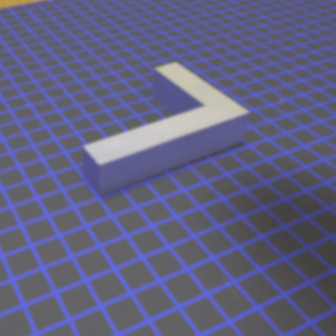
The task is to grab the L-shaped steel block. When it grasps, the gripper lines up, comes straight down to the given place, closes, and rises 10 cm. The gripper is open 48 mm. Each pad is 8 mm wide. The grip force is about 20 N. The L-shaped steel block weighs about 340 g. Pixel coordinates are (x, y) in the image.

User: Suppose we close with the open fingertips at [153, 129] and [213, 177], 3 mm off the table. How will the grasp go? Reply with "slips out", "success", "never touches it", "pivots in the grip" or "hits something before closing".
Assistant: success
